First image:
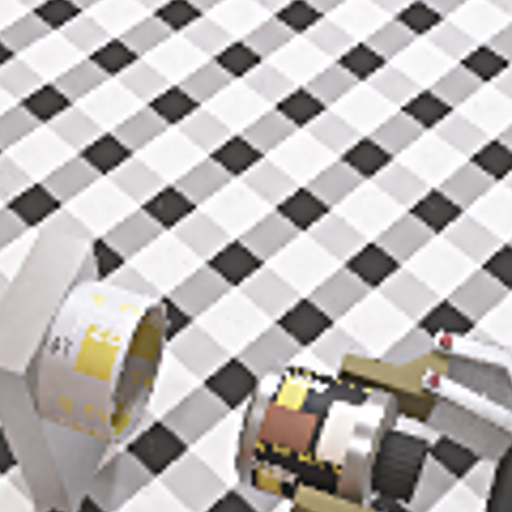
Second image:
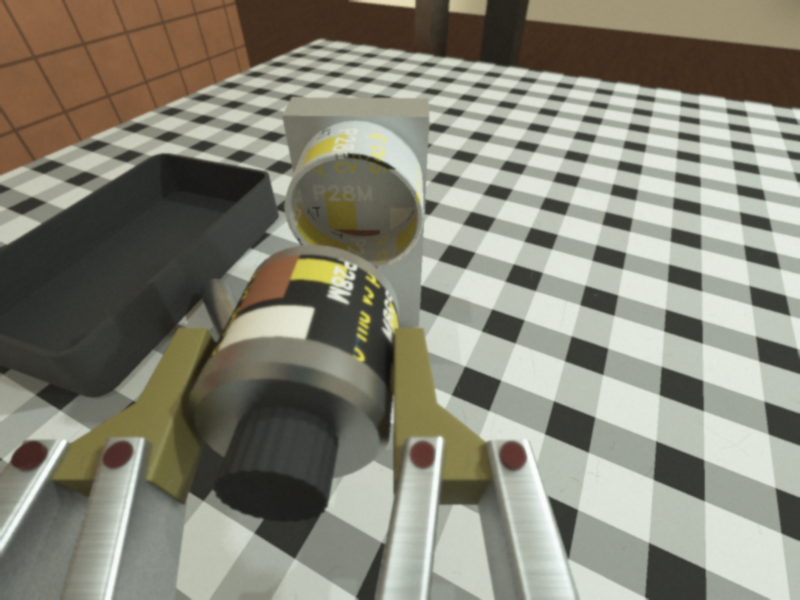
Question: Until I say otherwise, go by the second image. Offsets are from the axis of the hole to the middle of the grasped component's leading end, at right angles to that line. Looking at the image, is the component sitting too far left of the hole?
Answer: Yes

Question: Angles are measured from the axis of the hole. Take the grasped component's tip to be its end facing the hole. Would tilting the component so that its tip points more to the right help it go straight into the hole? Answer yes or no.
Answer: no

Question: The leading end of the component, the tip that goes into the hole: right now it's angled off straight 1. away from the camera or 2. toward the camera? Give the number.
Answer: 1

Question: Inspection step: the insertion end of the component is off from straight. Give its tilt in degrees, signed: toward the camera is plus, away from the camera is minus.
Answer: -4°
